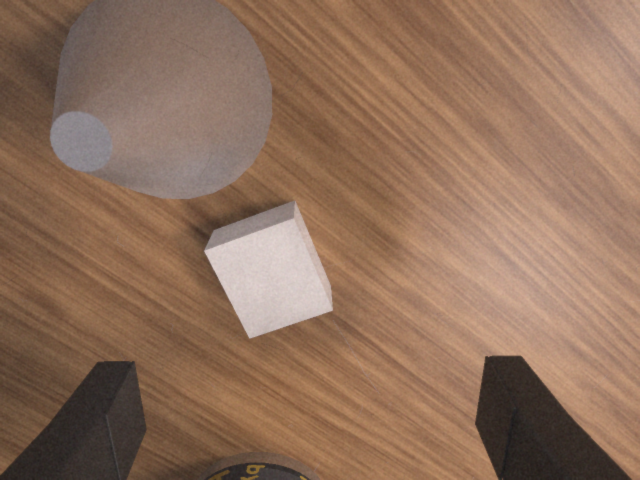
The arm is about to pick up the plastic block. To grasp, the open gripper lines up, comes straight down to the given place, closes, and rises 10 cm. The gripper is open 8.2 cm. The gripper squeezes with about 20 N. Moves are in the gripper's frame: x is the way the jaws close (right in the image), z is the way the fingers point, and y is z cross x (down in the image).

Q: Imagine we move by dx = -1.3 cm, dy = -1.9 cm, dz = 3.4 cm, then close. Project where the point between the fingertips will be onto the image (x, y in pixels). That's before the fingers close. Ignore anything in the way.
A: (266, 262)

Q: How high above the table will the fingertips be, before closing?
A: 0.8 cm

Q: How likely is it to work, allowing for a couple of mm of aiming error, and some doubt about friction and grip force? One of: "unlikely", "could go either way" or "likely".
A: likely

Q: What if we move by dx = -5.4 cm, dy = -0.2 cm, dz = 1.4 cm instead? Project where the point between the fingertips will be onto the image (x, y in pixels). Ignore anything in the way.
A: (107, 356)

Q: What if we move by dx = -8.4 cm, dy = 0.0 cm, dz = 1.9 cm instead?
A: (3, 351)

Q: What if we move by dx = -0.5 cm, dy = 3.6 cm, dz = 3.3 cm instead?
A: (297, 414)
